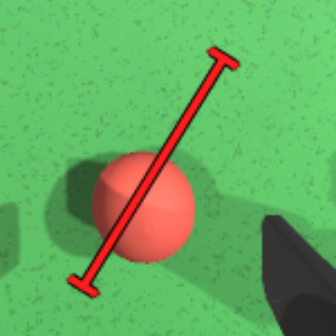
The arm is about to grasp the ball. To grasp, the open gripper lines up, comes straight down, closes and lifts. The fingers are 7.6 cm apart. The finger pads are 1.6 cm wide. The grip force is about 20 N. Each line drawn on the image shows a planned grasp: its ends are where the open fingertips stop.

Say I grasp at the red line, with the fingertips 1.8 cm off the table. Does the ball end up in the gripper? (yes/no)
yes
